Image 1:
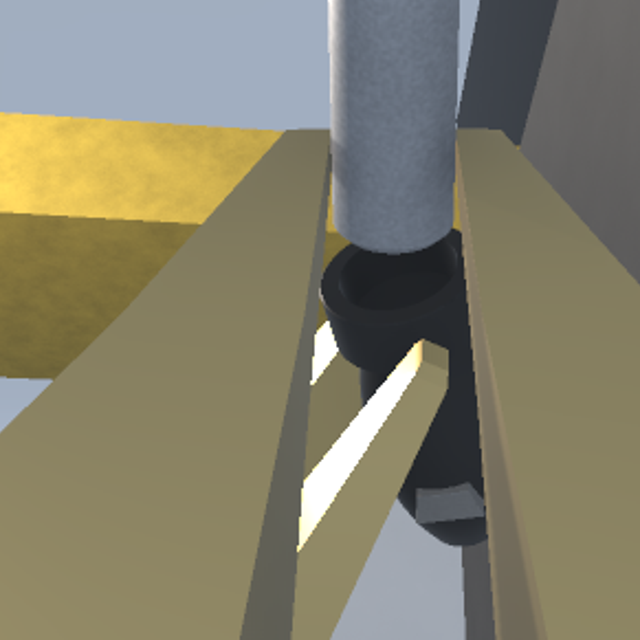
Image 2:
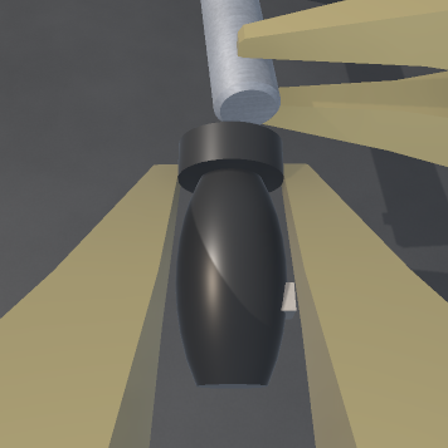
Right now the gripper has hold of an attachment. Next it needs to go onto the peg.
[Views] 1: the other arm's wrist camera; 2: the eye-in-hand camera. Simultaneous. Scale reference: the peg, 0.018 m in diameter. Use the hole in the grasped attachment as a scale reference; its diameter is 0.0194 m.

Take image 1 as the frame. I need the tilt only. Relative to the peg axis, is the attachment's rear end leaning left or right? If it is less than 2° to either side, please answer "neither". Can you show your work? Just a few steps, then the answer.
Leading end at (397, 269)
50 mm back along its center line: (459, 488)
If it were straight, that would be at (396, 512)
The difference has a component of 63.4 px right
At about 5.59 px/mm, that's 63.4 / 5.59 = 11.3 mm
Its rear end leans asin(11.3 / 50) = 13° that way, so its leading end points left
Final answer: right
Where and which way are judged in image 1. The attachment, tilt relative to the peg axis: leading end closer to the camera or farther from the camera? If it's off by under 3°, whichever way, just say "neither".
closer
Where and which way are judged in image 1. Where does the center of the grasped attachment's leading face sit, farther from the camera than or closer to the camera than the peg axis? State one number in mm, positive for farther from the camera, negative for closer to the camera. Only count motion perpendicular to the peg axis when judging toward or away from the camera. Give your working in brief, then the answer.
Image 1: leading end at (397, 269), peg at (393, 227)
Image 2: leading end at (230, 144), peg at (248, 109)
Let g be the gap along the axis, d the offset away from image 1's camera, and s the offset to the right in image 1
s ≈ 0.8 mm
In image 1 it looks 6.6 mm out along the axis: 0.87 g - 0.49 d = 6.6
In image 2 it looks -5.8 mm across the axis (right is positive): -0.98 d - 0.18 s = -5.8
Solving: g = 10.8 mm, d = 5.8 mm
Final answer: +5.8
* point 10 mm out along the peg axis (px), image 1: (393, 284)
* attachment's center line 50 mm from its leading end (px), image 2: (231, 355)
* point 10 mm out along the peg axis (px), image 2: (253, 138)
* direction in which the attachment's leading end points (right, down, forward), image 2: [0.00, -0.90, 0.44]
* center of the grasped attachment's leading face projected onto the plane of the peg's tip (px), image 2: (226, 112)
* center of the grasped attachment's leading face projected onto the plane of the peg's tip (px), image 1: (398, 209)
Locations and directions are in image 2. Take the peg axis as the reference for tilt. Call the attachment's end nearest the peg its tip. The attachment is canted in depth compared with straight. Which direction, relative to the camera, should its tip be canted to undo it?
Away from the camera
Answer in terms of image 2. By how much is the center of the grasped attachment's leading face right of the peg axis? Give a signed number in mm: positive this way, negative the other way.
-5.8
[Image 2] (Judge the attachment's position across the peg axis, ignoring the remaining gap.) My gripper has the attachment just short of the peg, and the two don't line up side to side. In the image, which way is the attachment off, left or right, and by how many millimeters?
Left, 5.8 mm
